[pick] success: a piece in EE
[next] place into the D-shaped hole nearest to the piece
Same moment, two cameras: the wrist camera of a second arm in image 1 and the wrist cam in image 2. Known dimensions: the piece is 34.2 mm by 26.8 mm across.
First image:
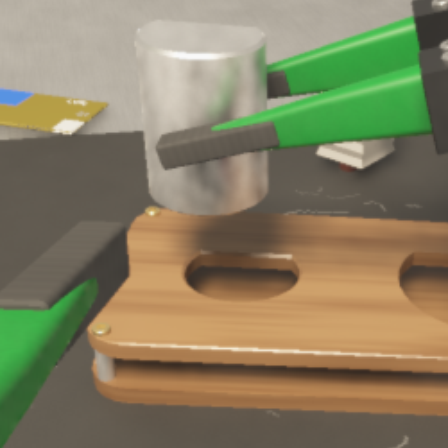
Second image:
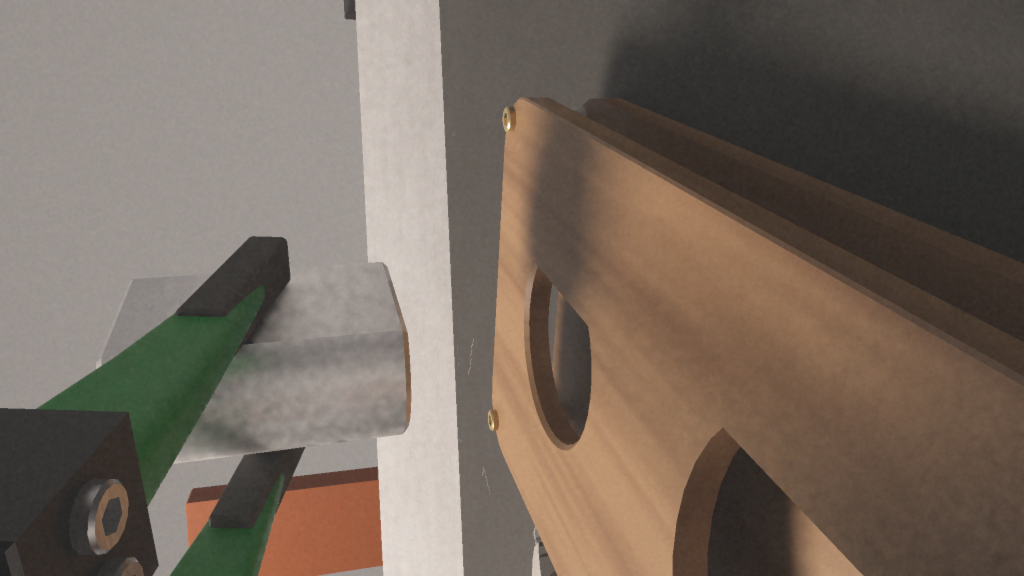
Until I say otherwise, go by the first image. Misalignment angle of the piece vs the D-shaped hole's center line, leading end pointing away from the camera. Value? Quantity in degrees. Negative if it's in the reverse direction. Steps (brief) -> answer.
Leading end at (209, 190)
30 mm back along its center line: (204, 92)
If it were straight, that would be at (205, 91)
The difference has a component of 1.0 px toward the camera
At about 1.25 px/mm, that's 1.0 / 1.25 = 0.8 mm
Its tail end leans asin(0.8 / 30) = 2° that way, so its leading end points away from the camera
Answer: 2
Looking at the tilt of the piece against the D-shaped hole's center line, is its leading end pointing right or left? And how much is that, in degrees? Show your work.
Leading end at (209, 190)
30 mm back along its center line: (204, 92)
If it were straight, that would be at (205, 91)
The difference has a component of 1.0 px left
At about 3.71 px/mm, that's 1.0 / 3.71 = 0.3 mm
Its tail end leans asin(0.3 / 30) = 1° that way, so its leading end points right
Answer: 1 deg right
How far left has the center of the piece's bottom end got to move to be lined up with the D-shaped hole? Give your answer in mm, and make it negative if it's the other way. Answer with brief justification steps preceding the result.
Leading end at (209, 190), D-shaped hole at (242, 270)
Gap along the axis ≈ 27.0 mm
Pushed straight in, it lands at (213, 270)
Its miss has a component of 29.6 px left
Scale that way ≈ 3.27 px/mm
Offset = 29.6 / 3.27 = 9.1 mm
Answer: -9.1
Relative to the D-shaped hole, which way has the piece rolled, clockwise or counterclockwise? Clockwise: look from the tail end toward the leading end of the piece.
Clockwise
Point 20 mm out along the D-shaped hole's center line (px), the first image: (241, 212)
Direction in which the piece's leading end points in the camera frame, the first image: [-0.07, 0.82, 0.57]
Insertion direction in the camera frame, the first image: [-0.07, 0.83, 0.55]
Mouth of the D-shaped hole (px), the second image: (553, 347)
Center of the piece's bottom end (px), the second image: (398, 340)
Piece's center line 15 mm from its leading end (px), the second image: (313, 348)
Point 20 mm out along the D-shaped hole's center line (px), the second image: (445, 355)
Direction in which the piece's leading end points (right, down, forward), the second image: [0.96, -0.08, 0.26]
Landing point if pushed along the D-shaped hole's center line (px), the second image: (538, 329)
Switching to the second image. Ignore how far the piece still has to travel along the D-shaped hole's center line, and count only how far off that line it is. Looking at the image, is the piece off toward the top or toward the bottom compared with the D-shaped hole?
It's off toward the top of the image.
